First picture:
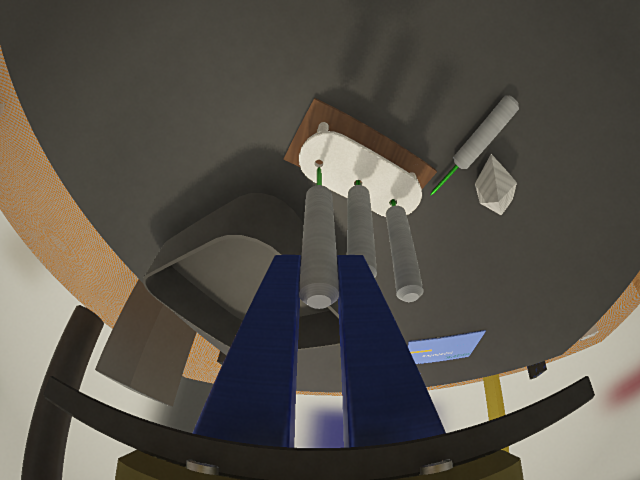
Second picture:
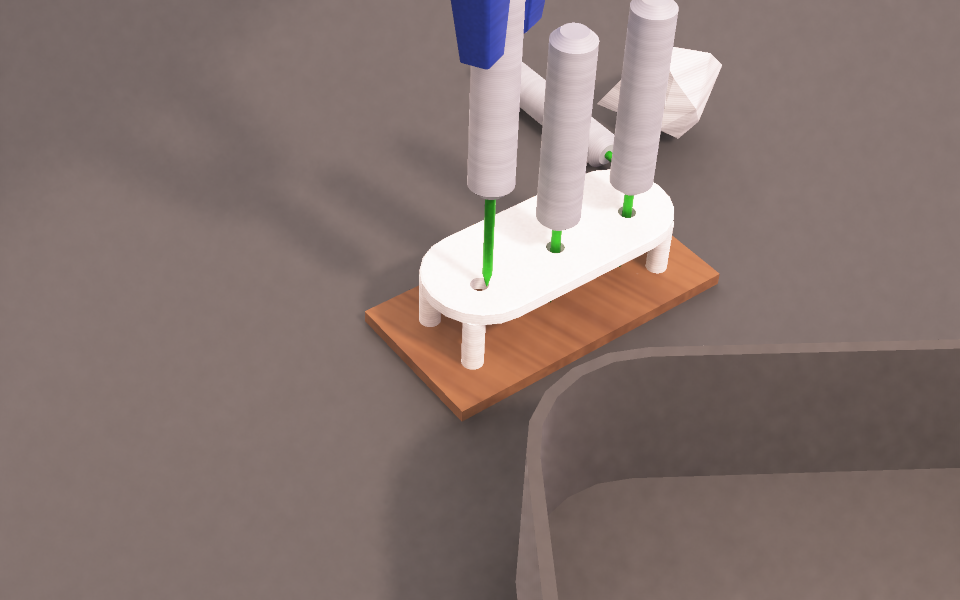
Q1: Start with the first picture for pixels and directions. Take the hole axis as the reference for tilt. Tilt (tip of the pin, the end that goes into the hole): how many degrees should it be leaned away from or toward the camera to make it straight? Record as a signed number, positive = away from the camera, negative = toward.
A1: -4°
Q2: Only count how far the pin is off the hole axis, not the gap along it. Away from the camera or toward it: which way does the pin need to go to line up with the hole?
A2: toward
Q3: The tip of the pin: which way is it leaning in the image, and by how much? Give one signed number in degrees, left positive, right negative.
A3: 5°
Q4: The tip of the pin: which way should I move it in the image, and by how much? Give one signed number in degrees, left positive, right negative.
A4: -5°
